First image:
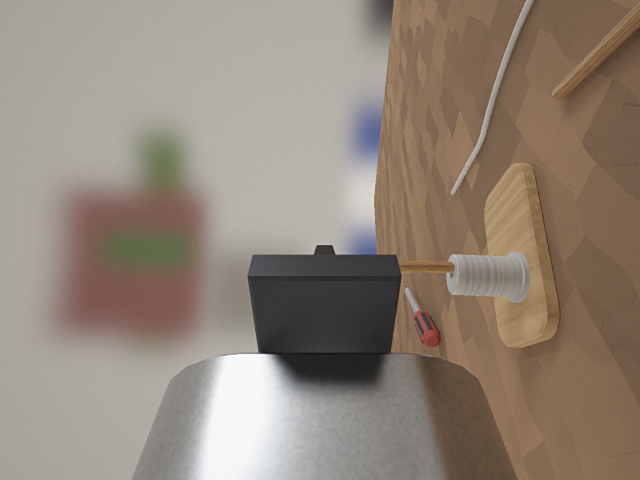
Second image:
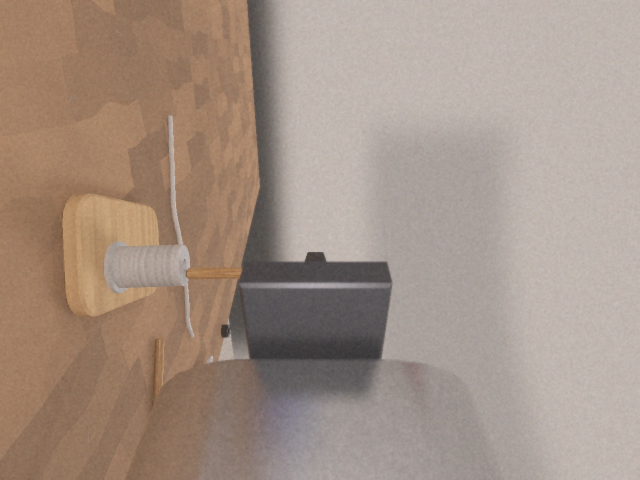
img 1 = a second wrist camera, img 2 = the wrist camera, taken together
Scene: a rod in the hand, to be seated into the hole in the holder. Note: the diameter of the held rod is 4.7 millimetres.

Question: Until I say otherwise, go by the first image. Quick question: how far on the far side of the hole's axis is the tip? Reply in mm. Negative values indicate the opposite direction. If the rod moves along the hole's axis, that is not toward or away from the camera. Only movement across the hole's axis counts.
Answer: -2.8

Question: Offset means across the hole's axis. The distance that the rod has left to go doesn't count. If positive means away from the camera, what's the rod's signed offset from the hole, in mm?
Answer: -2.8 mm

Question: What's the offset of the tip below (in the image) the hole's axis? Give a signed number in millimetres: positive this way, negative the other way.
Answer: -2.9

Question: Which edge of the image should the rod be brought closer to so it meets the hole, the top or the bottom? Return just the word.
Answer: bottom

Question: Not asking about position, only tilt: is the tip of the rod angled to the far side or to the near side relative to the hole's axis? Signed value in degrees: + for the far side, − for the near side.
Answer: 2

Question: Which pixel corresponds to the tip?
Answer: (453, 267)

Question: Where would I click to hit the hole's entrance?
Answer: (451, 274)

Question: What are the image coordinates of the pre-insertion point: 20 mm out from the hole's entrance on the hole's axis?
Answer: (403, 272)

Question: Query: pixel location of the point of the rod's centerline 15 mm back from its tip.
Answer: (416, 266)

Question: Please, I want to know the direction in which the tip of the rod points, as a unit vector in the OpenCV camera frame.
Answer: [1.00, 0.02, -0.02]

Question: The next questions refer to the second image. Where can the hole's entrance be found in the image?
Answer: (184, 265)

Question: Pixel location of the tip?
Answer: (186, 273)

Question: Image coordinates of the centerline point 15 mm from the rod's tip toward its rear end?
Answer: (223, 273)

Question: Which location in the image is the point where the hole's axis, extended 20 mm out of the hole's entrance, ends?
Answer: (234, 263)

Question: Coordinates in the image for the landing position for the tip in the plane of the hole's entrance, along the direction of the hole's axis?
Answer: (186, 273)

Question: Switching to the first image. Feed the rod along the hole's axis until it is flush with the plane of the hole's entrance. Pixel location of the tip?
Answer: (453, 267)
